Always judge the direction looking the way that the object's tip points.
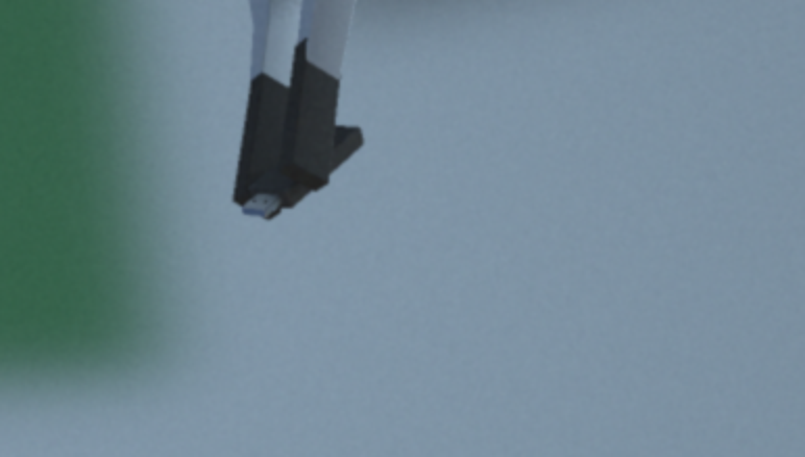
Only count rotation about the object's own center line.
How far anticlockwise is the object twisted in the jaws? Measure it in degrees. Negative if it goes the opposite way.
28
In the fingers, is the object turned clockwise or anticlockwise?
anticlockwise
